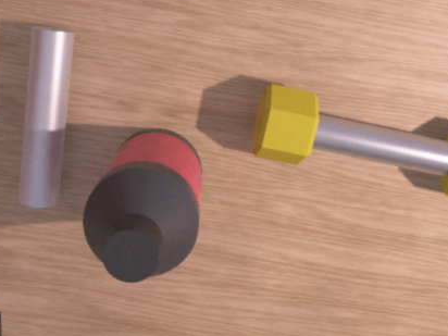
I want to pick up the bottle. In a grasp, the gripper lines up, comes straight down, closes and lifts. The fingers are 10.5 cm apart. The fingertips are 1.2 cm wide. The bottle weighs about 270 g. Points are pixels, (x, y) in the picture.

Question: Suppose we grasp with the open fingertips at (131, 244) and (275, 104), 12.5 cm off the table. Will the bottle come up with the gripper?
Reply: No
